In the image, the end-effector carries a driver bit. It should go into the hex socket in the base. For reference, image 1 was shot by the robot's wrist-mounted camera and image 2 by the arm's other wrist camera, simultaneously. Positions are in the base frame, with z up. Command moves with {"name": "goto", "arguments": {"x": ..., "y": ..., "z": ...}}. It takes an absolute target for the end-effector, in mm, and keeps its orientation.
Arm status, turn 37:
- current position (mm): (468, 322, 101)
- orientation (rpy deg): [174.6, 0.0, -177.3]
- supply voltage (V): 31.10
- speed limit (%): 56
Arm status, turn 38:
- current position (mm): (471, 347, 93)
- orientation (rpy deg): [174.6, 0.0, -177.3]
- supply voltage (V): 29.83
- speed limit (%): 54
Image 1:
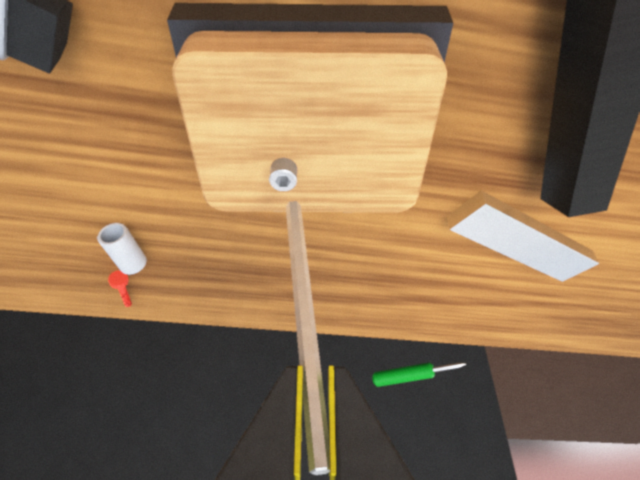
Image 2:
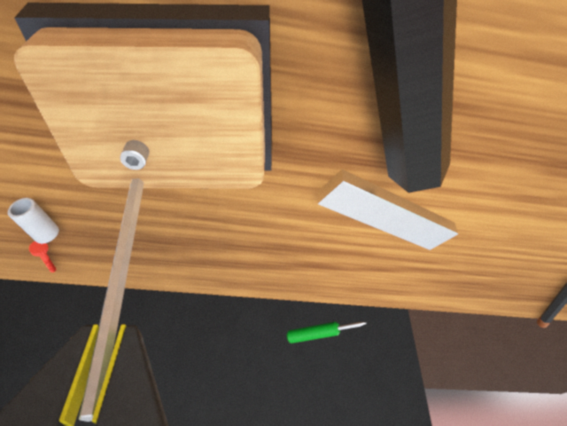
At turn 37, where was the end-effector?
(468, 322, 101)

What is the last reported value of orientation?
[174.6, 0.0, -177.3]
